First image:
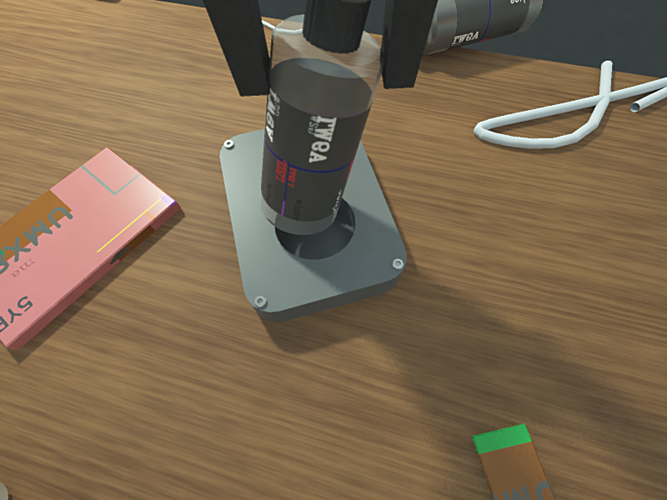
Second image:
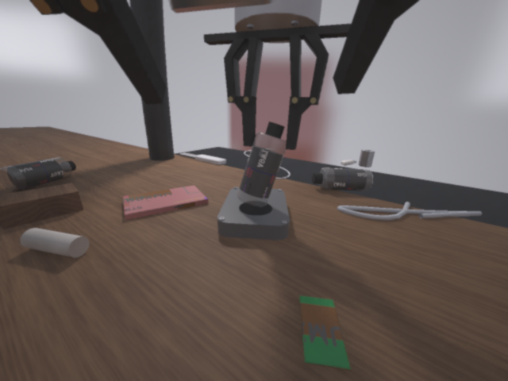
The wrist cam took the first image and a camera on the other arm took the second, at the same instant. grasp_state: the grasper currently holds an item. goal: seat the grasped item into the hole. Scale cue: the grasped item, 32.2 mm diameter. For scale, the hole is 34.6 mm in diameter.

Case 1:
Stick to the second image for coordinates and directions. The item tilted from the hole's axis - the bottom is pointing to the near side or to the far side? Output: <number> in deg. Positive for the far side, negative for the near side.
-6
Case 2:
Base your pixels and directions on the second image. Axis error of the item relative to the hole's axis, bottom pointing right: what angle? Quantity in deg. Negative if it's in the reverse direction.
-16
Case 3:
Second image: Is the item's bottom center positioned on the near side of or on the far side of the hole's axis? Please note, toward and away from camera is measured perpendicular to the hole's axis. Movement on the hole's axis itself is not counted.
Far side
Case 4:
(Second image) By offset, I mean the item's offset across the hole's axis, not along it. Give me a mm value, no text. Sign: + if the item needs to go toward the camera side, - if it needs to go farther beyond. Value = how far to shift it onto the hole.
6.8
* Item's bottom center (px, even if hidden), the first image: [298, 208]
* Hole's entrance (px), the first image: [314, 222]
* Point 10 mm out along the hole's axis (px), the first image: [313, 210]
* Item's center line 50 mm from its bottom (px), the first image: [319, 100]
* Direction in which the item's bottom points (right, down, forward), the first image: [-0.21, 0.59, 0.78]
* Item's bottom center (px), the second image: [251, 201]
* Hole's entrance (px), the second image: [255, 207]
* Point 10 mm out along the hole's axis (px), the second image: [256, 198]
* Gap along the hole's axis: 4.3 mm
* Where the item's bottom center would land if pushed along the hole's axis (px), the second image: [251, 204]
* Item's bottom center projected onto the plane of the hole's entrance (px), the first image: [299, 213]
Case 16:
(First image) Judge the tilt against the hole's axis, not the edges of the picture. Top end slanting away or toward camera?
away
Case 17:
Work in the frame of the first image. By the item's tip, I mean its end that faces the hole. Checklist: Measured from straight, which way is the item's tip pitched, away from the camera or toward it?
The tip is pitched 8° toward the camera.
